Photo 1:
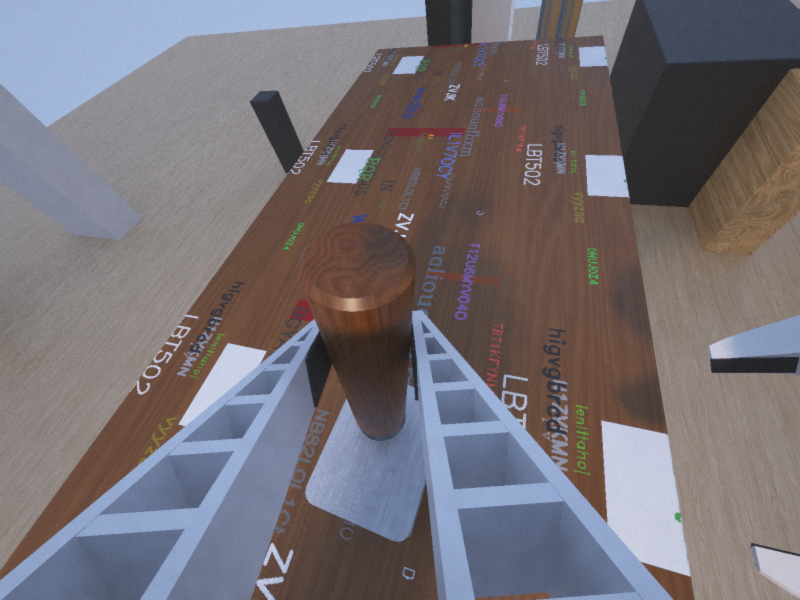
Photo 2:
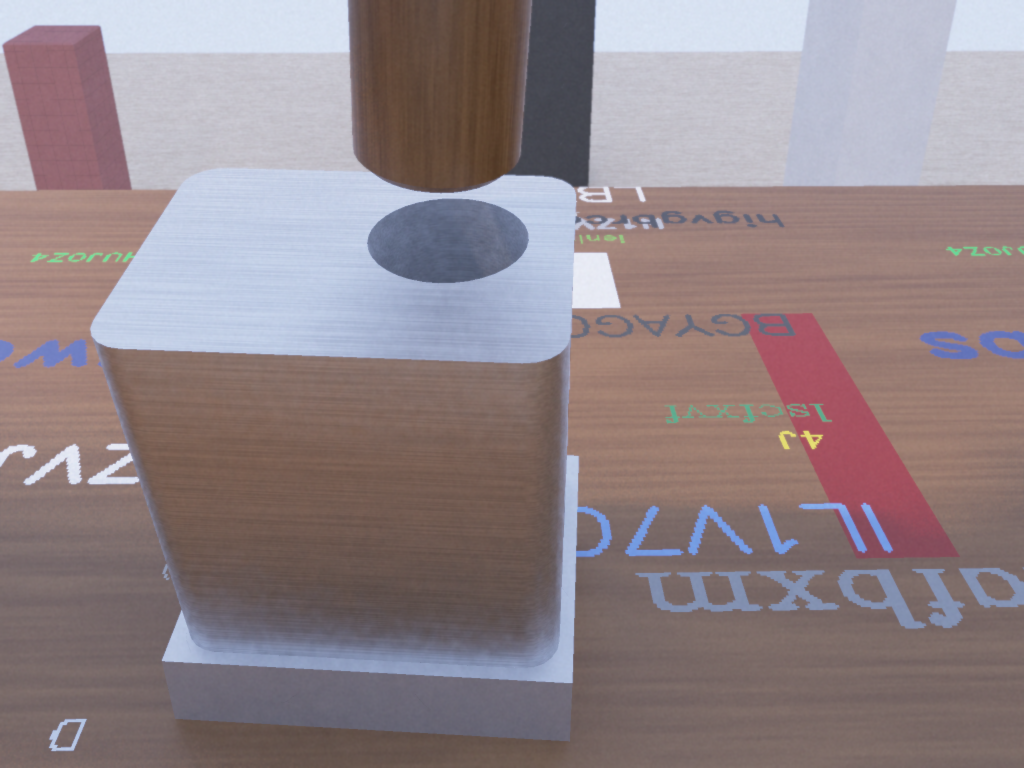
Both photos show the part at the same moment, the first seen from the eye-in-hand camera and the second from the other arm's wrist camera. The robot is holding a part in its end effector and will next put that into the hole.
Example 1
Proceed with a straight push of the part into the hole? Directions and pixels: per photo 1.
Not yet. Tilt the part's tail end 4 degrees toward the bottom of the picture, pivoting on its tip. Shift the part 1.3 mm toward the top of the picture. Then slide it straight in.
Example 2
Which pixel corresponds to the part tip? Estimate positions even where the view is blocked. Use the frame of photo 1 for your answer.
(380, 411)
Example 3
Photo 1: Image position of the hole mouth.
(381, 415)
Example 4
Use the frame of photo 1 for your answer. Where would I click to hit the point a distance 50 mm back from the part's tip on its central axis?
(375, 377)
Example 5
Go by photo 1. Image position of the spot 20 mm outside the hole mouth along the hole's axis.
(379, 407)
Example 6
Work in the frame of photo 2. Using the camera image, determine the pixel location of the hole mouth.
(448, 238)
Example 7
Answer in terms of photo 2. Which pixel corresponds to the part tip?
(436, 158)
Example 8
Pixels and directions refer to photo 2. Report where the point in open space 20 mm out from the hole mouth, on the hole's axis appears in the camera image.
(442, 136)
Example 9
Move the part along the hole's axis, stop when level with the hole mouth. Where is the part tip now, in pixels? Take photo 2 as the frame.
(441, 239)
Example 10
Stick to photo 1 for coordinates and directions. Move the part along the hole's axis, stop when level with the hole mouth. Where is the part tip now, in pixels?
(381, 417)
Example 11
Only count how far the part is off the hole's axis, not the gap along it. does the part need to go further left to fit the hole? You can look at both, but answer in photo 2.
no
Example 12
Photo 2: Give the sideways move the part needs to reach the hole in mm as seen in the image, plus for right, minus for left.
+1.2 mm
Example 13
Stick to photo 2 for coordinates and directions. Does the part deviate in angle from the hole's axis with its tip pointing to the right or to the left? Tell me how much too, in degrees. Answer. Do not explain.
Left, 4 degrees
